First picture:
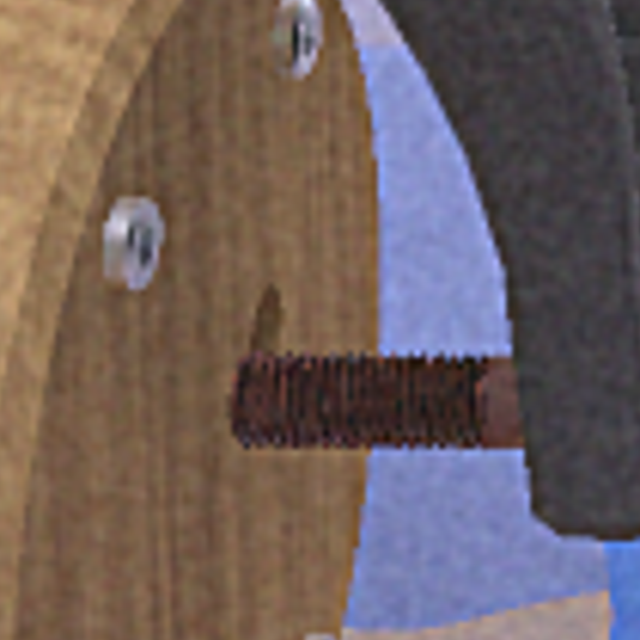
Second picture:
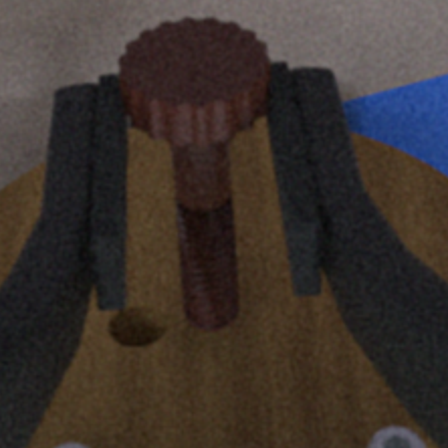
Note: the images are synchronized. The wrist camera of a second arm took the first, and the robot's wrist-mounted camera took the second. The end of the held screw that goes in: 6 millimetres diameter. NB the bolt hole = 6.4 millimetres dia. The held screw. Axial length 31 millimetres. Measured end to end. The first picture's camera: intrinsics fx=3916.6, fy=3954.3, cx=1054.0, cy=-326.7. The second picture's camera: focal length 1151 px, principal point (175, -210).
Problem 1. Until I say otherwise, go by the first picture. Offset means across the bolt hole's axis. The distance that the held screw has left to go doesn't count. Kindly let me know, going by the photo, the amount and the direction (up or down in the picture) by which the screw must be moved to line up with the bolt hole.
Up, 4.0 mm

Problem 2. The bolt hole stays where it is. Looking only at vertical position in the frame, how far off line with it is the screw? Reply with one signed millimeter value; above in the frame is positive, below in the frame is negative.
-4.0 mm

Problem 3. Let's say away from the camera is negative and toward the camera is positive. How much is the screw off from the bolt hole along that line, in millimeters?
+6.8 mm

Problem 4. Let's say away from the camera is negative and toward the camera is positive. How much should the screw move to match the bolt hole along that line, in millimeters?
-6.8 mm

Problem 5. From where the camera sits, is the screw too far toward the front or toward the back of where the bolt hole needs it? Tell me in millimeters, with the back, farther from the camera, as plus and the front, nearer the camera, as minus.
-6.8 mm

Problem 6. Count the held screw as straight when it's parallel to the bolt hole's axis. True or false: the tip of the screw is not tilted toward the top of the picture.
True

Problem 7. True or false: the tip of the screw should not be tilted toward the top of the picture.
False

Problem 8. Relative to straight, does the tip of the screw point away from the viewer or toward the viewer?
away

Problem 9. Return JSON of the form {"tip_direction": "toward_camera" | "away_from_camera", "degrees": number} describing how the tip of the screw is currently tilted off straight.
{"tip_direction": "away_from_camera", "degrees": 2}

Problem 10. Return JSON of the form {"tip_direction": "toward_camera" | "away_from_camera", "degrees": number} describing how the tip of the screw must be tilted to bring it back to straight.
{"tip_direction": "toward_camera", "degrees": 2}
